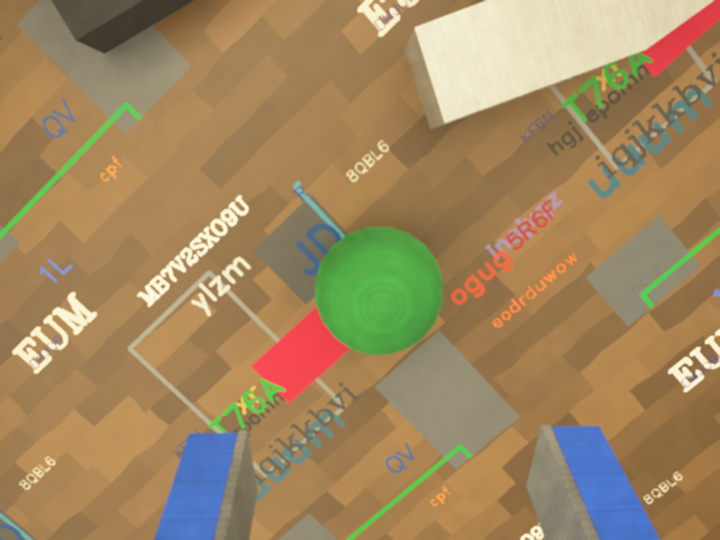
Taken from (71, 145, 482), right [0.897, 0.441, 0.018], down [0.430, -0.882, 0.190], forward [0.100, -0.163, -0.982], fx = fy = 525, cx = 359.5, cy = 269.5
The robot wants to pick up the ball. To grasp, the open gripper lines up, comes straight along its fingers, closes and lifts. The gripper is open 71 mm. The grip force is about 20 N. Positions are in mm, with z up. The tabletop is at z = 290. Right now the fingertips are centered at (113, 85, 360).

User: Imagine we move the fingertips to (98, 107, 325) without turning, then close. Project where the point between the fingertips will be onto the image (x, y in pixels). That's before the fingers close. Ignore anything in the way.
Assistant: (375, 317)

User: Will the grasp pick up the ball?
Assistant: No

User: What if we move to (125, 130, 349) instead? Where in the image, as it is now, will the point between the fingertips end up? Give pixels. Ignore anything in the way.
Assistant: (508, 311)

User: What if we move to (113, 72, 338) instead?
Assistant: (368, 453)

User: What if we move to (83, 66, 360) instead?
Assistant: (255, 473)

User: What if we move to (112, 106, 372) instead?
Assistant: (435, 408)

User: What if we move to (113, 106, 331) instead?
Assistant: (417, 346)

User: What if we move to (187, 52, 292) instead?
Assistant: (505, 505)

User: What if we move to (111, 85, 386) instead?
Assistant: (396, 521)

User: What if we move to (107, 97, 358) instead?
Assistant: (392, 402)
